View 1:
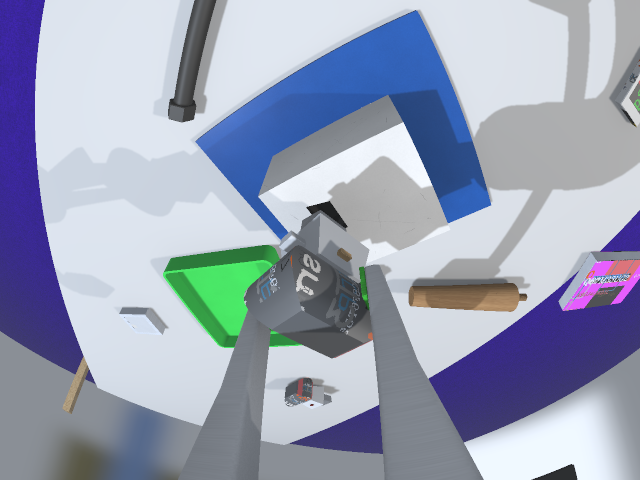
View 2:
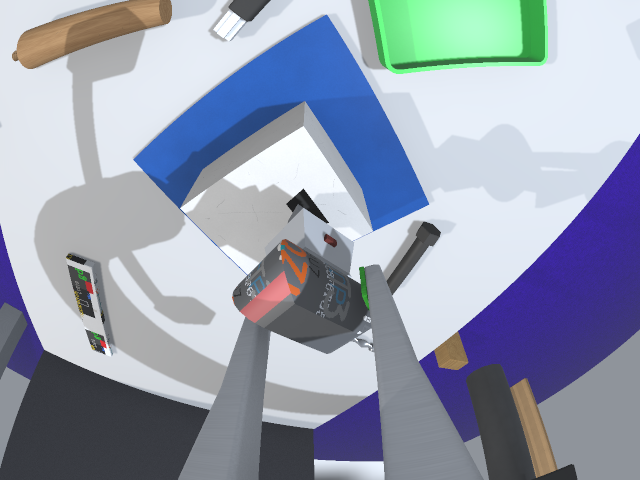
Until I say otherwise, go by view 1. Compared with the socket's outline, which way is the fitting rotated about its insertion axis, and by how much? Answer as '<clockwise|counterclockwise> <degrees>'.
counterclockwise 17
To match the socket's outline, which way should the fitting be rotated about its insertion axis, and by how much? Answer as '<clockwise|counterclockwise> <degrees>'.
clockwise 17
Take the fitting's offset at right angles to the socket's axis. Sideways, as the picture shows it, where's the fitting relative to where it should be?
Too far left
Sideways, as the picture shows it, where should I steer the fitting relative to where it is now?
Further right
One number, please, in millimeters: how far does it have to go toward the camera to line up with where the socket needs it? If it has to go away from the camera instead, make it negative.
-1.5 mm
